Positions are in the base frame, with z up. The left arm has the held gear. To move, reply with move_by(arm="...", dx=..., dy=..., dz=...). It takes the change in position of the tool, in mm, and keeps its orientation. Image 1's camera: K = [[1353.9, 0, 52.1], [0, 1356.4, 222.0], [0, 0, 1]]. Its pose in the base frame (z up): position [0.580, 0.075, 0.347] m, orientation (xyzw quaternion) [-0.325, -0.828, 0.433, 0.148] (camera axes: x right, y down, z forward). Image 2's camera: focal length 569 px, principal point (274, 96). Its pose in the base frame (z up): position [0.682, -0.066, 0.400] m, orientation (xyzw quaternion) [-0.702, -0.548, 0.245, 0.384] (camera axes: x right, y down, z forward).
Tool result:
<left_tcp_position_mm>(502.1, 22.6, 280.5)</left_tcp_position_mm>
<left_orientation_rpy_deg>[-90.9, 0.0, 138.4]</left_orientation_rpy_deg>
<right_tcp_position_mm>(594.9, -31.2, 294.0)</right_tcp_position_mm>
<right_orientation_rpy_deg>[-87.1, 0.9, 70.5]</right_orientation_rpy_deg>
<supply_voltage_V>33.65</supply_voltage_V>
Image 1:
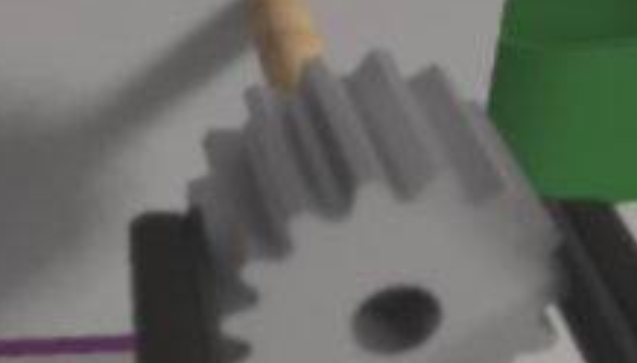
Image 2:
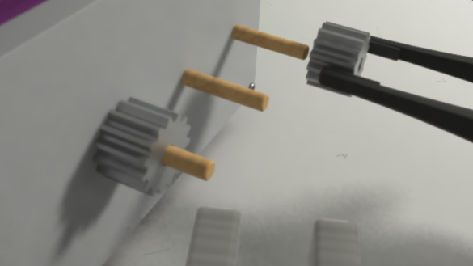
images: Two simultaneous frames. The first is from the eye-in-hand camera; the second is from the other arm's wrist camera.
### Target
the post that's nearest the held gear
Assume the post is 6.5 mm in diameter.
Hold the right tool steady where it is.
move_by(arm="right", dx=0.0, dy=0.0, dz=0.0)

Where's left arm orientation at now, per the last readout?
[-90.9, 0.0, 138.4]
